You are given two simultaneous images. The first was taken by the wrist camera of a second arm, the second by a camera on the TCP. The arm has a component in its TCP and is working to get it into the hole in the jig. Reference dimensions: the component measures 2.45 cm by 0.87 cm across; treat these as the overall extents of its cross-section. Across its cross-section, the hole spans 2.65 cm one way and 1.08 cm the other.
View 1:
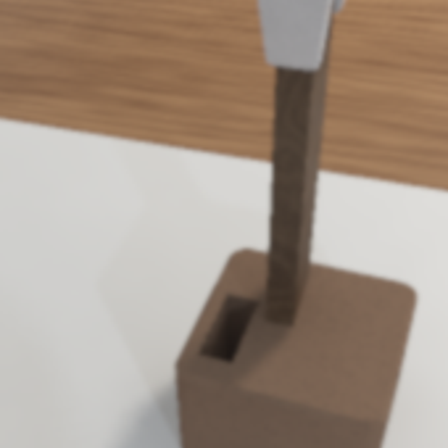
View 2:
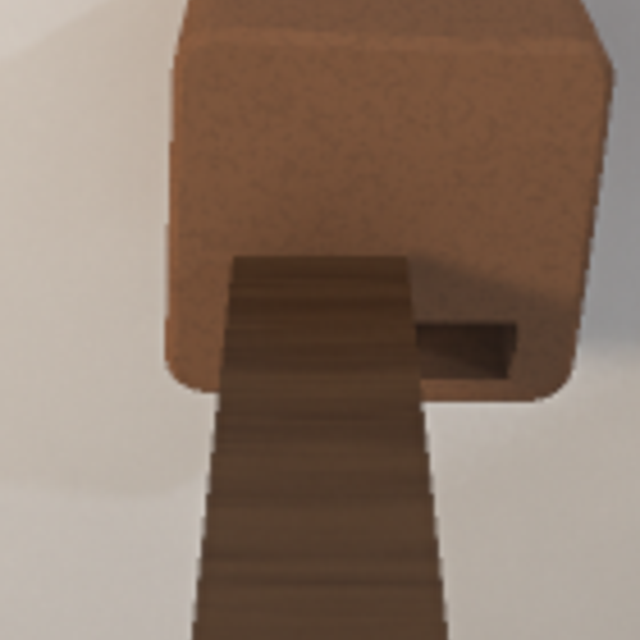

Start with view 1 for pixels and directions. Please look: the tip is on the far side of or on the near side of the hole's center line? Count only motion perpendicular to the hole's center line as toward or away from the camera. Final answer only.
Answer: Far side
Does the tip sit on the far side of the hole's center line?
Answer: Yes
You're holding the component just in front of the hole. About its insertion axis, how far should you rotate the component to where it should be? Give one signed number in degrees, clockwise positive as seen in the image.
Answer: +3.2°
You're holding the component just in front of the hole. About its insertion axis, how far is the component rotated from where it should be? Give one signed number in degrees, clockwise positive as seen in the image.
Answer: -3.2°
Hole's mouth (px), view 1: (229, 326)
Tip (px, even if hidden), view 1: (287, 298)
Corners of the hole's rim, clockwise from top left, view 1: (226, 293), (258, 301), (231, 362), (197, 353)
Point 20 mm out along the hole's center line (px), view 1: (228, 279)
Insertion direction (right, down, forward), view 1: [0.02, 0.69, 0.72]
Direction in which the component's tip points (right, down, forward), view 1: [0.02, 0.69, 0.72]
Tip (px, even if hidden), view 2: (319, 277)
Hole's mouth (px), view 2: (424, 352)
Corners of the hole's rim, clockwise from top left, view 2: (336, 321), (517, 324), (509, 380), (331, 377)
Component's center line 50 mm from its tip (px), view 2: (319, 498)
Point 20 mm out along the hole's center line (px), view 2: (433, 431)
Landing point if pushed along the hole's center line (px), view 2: (319, 273)
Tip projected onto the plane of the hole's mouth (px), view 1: (287, 301)
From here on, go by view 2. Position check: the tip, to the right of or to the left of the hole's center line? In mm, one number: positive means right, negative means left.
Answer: -14.3
